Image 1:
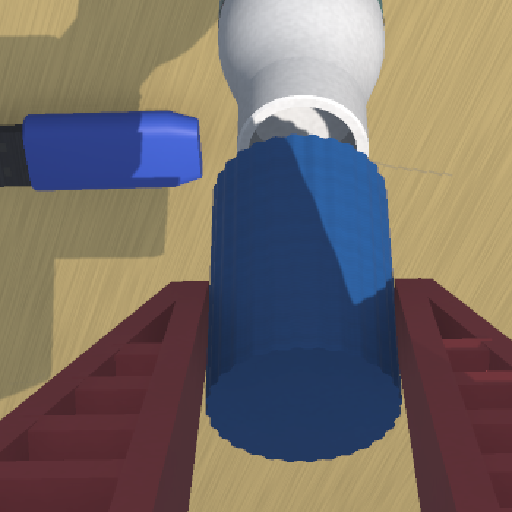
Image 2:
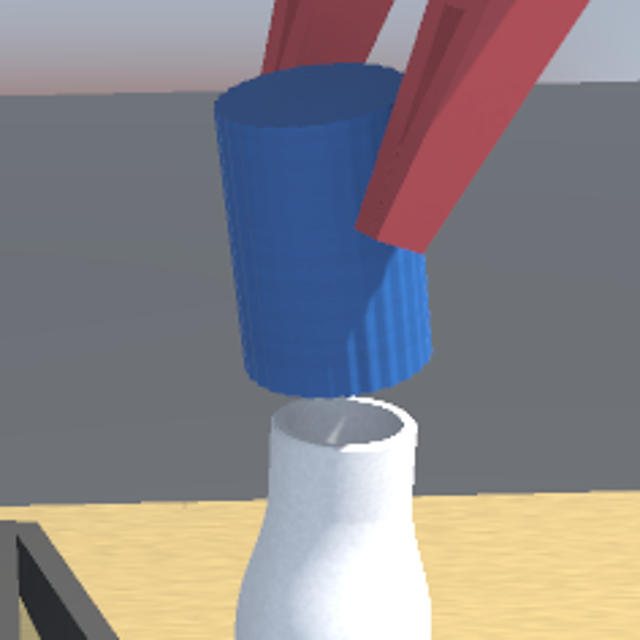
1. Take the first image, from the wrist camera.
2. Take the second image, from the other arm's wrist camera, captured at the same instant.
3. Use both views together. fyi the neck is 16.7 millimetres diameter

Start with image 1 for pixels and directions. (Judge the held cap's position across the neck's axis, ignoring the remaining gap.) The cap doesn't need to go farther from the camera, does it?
No, it doesn't.
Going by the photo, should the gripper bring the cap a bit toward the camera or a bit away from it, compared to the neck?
A bit toward the camera, 1.0 mm.
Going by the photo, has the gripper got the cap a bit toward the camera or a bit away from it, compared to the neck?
A bit away from the camera, 1.0 mm.
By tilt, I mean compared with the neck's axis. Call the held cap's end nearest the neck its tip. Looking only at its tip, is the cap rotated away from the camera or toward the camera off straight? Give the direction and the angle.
Toward the camera, 9°
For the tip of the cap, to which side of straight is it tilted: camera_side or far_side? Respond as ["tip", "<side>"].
["tip", "camera_side"]
